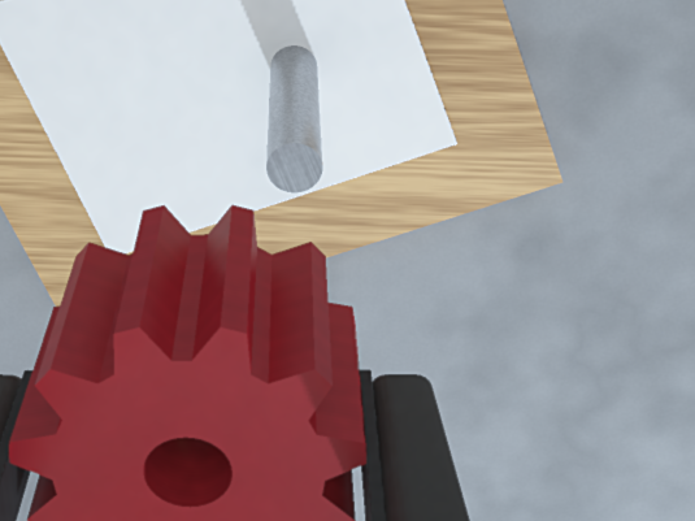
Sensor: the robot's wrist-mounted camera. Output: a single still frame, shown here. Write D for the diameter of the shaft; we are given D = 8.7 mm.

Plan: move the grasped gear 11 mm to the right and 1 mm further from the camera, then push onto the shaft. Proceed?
Yes. It's already straight, so go ahead.

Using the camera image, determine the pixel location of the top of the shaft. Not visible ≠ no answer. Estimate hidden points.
[294, 168]

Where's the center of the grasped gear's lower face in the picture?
[203, 333]

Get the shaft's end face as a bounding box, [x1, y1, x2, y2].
[266, 143, 322, 192]

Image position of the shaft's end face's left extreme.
[266, 166]

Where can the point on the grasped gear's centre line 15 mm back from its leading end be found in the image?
[193, 421]

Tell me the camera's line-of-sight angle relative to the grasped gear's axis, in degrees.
37

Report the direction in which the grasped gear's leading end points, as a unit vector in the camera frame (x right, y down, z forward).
[0.02, -0.38, 0.92]

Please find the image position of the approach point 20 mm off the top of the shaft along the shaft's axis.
[294, 238]

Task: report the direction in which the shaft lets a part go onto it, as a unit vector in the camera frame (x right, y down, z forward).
[0.02, -0.38, 0.92]

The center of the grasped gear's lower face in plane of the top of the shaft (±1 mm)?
no

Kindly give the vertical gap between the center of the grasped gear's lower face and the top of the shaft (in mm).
43

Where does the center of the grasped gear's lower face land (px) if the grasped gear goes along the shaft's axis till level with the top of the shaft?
[223, 159]

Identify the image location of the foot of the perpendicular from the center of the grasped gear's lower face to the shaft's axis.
[295, 344]

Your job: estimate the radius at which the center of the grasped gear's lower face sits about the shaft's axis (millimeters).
11
